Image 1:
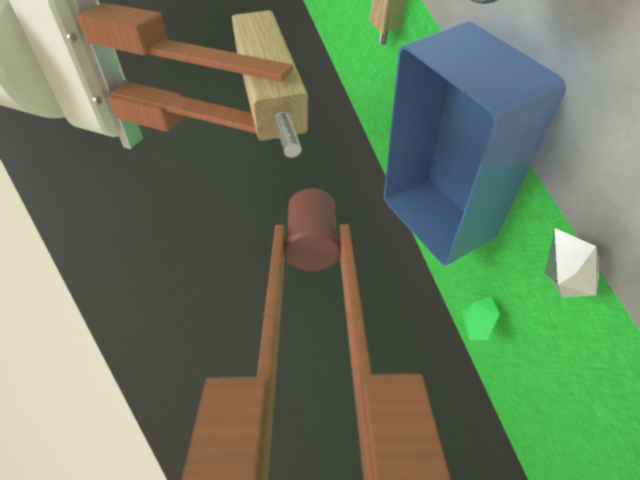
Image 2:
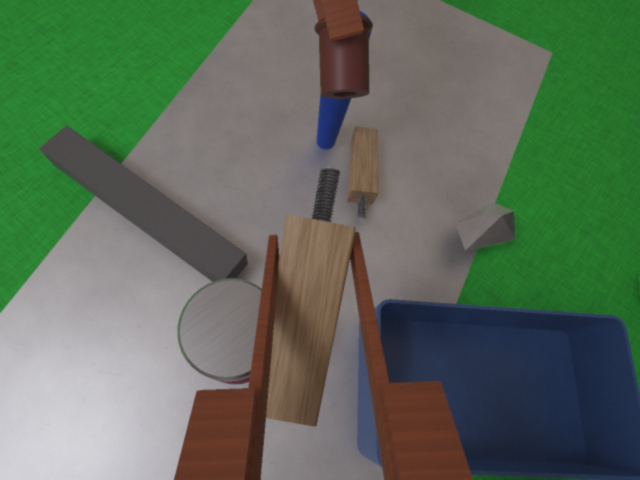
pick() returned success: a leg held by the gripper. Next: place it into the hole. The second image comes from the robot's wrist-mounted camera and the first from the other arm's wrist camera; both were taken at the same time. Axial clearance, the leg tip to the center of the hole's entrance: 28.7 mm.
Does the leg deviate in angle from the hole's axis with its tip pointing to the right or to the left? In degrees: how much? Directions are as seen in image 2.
Right, 11.3°
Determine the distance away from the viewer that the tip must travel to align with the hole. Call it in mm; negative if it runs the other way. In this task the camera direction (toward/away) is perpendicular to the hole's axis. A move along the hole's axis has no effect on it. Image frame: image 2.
8.3
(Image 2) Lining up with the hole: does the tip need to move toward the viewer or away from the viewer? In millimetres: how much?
Away, 8.3 mm
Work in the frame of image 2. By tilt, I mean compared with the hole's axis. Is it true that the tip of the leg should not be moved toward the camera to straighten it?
No
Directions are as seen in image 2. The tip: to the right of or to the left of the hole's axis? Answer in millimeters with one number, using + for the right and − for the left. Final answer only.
-6.2
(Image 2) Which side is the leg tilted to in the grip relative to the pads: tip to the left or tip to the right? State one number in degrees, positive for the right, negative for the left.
12.3
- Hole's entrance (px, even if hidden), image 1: [311, 206]
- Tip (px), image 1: [293, 151]
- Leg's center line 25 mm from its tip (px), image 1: [280, 112]
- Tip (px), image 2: [330, 169]
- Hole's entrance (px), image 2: [344, 94]
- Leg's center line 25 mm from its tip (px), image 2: [318, 234]
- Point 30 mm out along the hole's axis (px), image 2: [346, 173]
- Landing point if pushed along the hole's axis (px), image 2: [328, 90]
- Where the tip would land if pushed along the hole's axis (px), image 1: [291, 194]
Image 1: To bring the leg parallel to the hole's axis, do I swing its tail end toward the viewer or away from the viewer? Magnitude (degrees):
Away, 12.2°
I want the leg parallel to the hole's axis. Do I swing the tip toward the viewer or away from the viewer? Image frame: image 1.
Toward
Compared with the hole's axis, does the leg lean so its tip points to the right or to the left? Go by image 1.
Right
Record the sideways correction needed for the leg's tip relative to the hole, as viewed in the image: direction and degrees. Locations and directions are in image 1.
Left, 14.7°
